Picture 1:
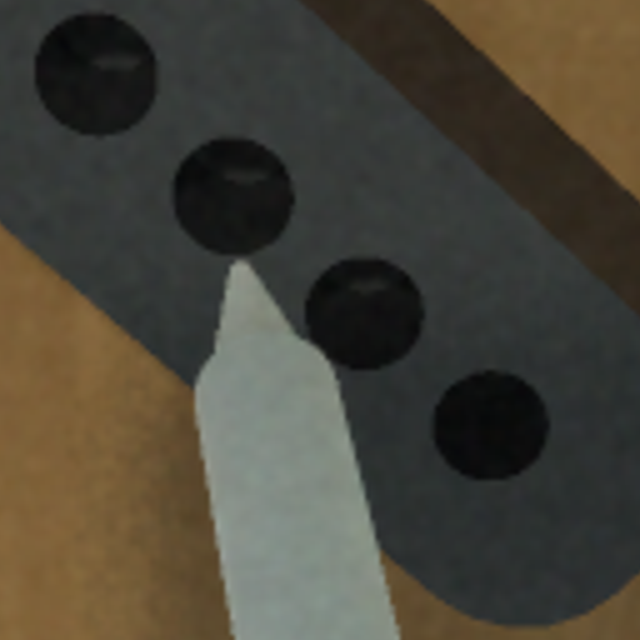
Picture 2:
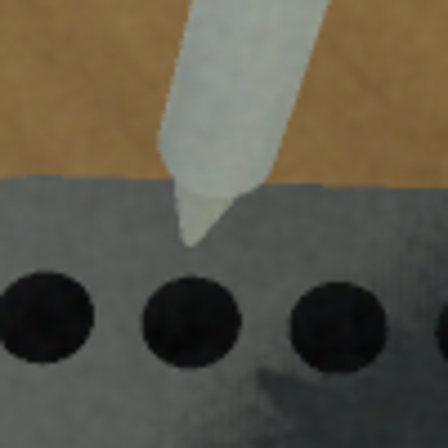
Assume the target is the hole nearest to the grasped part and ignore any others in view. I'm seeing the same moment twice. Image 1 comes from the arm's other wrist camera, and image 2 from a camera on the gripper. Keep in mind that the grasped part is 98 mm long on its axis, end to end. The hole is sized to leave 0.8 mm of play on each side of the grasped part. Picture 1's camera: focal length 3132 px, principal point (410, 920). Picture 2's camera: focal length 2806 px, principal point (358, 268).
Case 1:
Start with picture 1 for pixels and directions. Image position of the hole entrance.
(233, 197)
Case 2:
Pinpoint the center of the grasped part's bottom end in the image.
(240, 271)
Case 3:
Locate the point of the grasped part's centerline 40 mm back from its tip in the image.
(299, 556)
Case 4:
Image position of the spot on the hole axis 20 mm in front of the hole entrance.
(220, 286)
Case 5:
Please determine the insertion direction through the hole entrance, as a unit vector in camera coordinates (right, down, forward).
[0.00, -0.52, 0.86]
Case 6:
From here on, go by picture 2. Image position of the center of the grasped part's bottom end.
(190, 237)
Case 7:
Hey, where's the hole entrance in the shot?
(191, 322)
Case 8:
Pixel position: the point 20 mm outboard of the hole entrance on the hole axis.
(178, 236)
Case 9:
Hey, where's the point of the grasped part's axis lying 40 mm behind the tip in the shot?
(252, 25)
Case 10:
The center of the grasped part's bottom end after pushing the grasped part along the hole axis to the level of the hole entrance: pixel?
(200, 312)
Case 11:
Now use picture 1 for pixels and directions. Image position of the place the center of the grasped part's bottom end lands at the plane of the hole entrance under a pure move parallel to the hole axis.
(250, 194)
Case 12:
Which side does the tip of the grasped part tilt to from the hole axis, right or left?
left
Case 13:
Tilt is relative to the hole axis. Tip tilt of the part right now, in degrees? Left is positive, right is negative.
+8°
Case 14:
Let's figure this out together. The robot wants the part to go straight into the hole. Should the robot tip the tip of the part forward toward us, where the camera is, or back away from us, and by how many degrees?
Back away from us, 5 degrees.
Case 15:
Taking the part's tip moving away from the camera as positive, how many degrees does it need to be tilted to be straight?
5°
